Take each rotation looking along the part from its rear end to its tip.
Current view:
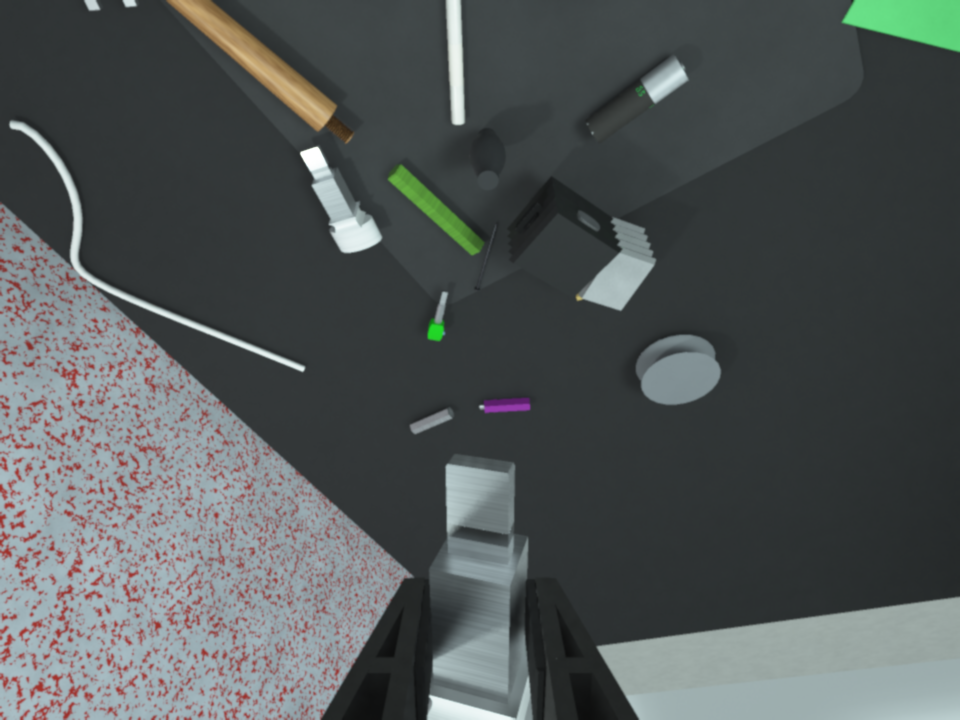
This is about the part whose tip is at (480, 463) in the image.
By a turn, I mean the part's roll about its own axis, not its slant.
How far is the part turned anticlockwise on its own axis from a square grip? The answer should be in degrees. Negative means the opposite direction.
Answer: 17.1

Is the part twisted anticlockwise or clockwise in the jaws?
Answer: Anticlockwise

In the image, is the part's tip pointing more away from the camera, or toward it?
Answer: Toward
